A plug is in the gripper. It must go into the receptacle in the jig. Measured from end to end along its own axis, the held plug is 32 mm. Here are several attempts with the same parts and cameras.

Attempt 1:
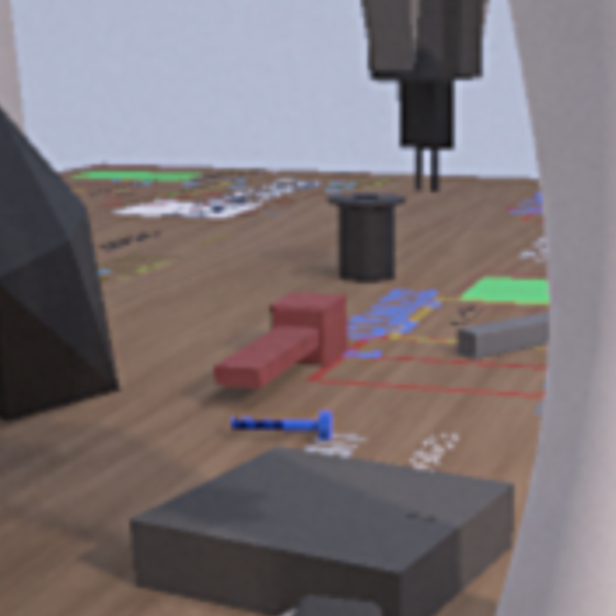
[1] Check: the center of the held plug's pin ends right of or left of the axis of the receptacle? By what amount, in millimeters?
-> right, 0.8 mm
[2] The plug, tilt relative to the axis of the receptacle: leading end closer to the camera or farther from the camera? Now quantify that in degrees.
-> 0°
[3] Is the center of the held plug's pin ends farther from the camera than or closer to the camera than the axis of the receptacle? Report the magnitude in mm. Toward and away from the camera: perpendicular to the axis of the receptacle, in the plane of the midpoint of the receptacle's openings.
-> closer, 0.9 mm
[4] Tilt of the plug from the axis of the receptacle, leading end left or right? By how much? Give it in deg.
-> 0°
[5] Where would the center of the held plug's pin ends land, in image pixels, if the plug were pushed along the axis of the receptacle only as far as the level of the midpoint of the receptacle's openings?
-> [425, 518]

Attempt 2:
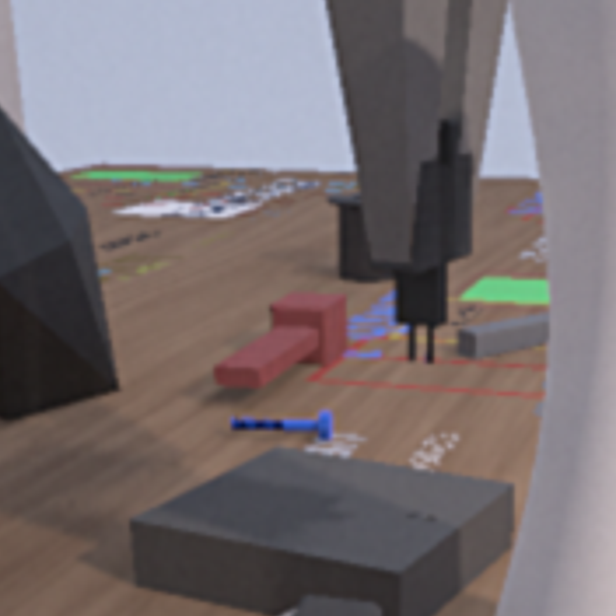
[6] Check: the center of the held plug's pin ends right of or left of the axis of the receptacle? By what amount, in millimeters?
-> 0.0 mm
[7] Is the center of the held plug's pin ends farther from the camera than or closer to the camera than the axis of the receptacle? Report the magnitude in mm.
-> 0.0 mm
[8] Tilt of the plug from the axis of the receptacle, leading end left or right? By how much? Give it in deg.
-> 0°
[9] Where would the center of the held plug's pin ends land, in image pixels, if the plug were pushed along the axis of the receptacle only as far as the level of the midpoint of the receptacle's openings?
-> [420, 516]

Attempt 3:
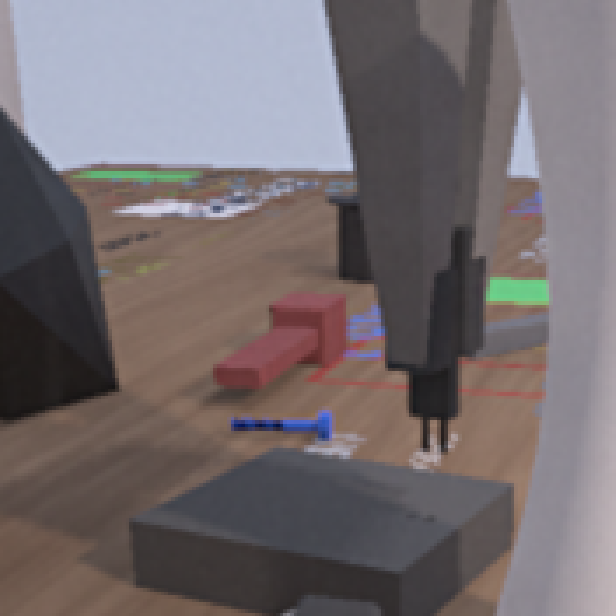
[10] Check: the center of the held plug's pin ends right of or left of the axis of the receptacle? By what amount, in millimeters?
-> right, 2.5 mm
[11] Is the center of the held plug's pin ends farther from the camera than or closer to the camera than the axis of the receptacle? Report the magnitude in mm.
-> farther, 4.7 mm
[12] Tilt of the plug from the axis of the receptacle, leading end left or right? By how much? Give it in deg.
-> right, 1°
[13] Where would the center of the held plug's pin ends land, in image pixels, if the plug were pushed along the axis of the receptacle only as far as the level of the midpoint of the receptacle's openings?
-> [434, 507]

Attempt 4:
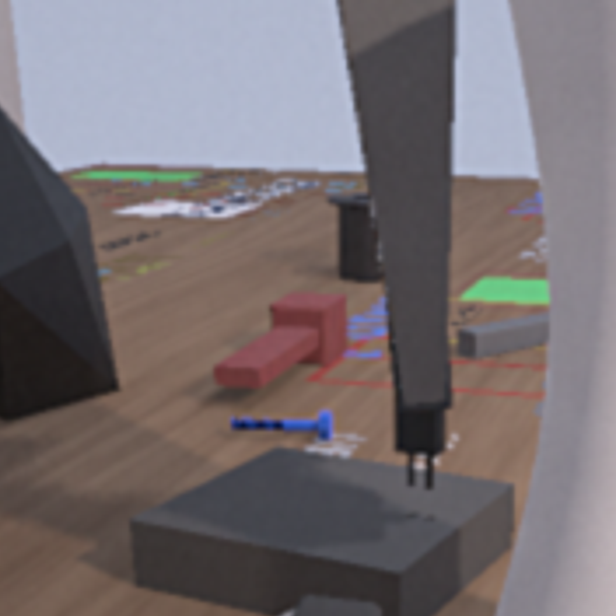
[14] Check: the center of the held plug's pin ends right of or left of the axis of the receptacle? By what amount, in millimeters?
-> left, 0.1 mm
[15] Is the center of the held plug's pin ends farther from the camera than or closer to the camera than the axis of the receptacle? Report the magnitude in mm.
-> farther, 0.1 mm
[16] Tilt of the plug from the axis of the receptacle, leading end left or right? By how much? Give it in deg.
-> 0°
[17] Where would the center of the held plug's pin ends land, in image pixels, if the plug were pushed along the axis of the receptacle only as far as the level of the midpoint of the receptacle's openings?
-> [420, 516]

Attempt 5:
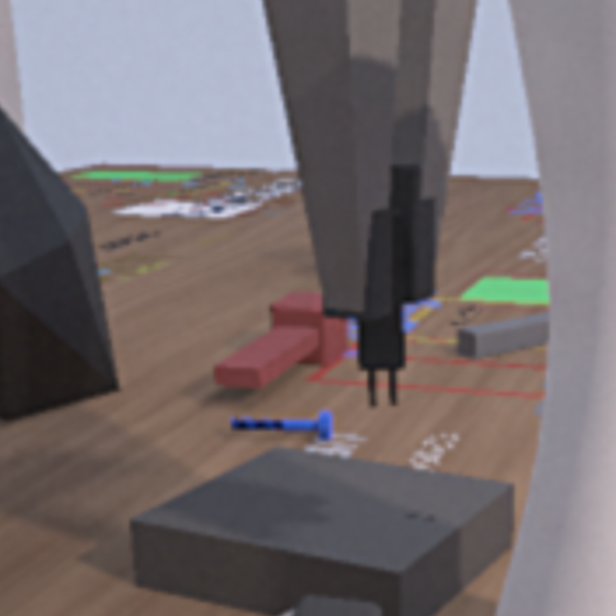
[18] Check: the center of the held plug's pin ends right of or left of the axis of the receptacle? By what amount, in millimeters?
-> left, 6.4 mm
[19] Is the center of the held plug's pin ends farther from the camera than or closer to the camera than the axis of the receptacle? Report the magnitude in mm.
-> closer, 2.5 mm
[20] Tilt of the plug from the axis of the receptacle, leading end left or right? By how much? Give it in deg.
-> right, 2°
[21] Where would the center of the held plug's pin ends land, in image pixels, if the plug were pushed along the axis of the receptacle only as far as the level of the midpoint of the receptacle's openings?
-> [384, 521]

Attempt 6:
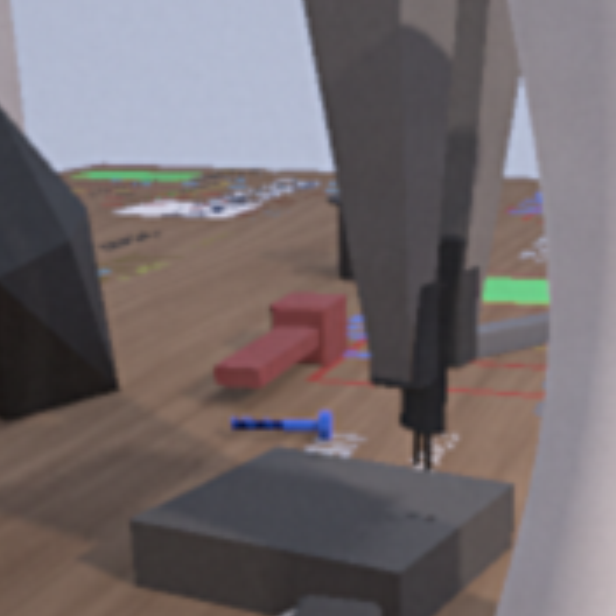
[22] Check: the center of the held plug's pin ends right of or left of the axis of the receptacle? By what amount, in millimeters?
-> right, 0.2 mm
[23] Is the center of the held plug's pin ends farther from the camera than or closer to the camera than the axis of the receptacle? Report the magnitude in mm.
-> closer, 0.1 mm
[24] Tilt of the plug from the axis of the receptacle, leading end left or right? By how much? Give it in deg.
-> left, 1°
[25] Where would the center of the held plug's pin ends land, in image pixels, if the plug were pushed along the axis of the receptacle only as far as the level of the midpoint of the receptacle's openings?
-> [421, 516]

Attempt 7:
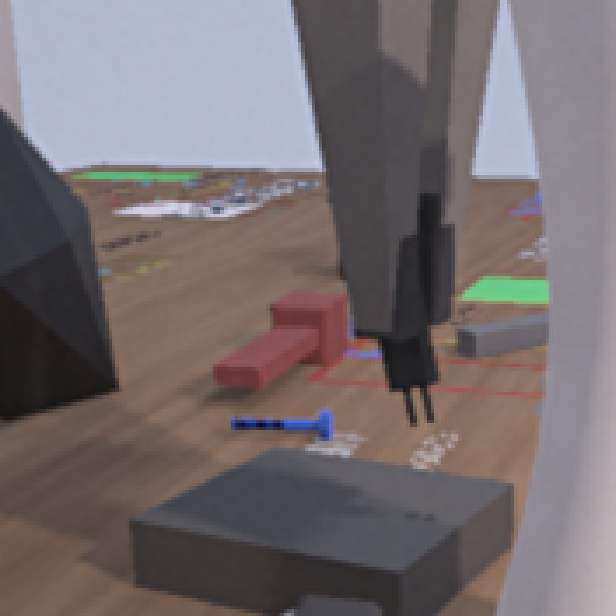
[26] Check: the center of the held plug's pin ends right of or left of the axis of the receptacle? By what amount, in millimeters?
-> right, 0.3 mm
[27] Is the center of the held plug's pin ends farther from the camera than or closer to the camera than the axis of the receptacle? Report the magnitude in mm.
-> farther, 1.4 mm
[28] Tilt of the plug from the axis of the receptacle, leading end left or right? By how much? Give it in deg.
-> right, 12°
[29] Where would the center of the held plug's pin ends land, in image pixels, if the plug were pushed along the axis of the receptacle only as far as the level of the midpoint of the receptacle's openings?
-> [422, 513]

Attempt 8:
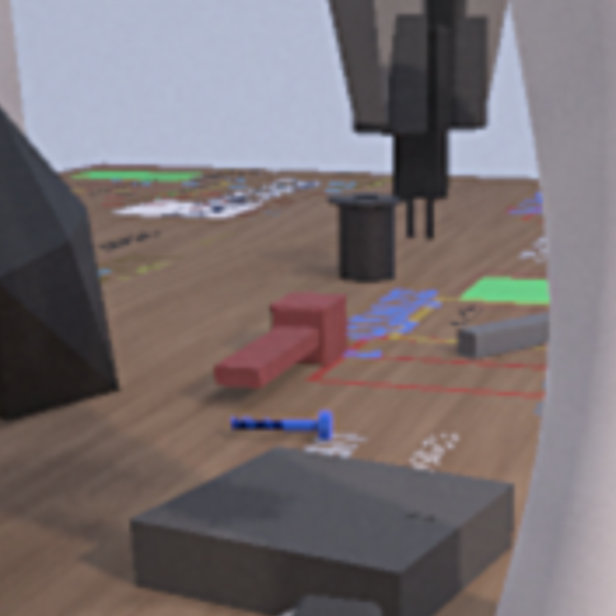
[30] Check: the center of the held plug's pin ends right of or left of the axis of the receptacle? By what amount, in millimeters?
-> left, 0.1 mm
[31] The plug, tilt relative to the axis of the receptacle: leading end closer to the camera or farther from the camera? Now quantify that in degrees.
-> 0°
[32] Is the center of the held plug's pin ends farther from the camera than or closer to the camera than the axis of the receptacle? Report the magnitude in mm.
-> closer, 0.2 mm
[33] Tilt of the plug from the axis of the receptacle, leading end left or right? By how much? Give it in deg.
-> 0°
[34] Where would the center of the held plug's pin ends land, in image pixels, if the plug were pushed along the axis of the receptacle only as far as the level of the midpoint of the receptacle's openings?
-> [419, 516]
